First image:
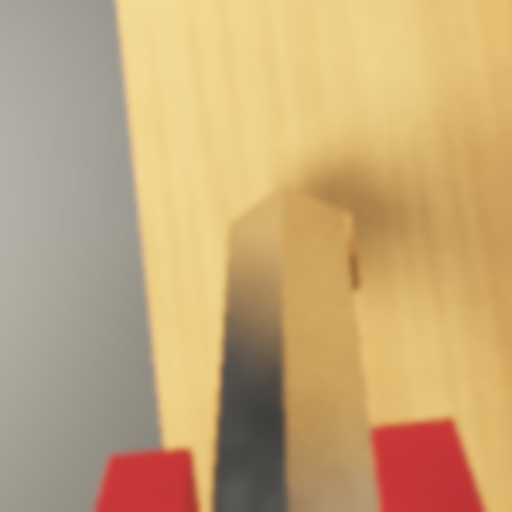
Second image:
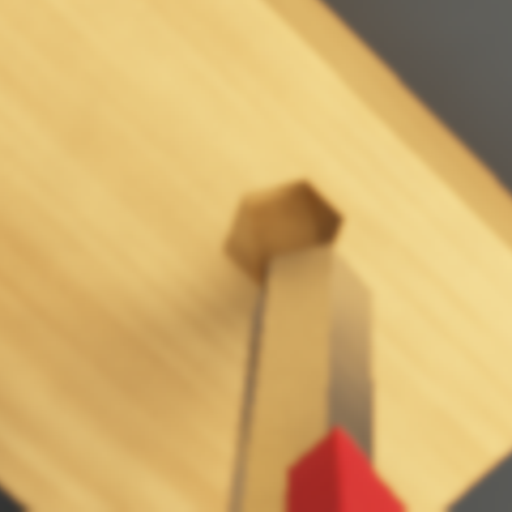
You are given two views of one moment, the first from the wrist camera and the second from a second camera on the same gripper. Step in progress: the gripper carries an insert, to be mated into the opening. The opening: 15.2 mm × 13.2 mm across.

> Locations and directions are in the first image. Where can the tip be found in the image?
[289, 247]
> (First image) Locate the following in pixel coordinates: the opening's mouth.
[297, 258]
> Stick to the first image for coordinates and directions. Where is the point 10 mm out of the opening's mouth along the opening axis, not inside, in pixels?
[294, 280]
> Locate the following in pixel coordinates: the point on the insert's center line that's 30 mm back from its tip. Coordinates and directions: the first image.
[296, 424]
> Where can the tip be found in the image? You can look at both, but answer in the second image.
[312, 301]
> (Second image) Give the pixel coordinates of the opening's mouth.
[284, 234]
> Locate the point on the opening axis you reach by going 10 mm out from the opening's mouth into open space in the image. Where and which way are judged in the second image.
[295, 291]
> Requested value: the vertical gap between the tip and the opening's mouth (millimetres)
9 mm
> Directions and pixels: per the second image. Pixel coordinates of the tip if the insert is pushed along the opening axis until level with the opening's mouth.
[301, 249]
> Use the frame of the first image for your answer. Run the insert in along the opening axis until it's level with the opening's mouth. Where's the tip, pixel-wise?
[292, 228]
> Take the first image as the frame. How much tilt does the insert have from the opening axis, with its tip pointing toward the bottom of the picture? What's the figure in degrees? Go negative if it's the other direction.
-14
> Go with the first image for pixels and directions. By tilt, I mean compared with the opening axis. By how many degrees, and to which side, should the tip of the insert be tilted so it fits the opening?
2° to the right
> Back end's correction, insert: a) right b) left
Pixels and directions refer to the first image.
b
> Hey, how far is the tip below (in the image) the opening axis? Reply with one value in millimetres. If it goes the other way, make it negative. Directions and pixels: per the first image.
-3
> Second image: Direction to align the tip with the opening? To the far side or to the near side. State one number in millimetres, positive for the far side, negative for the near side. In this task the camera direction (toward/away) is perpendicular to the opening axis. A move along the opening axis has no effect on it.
-3
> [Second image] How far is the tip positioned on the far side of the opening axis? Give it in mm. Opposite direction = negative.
3
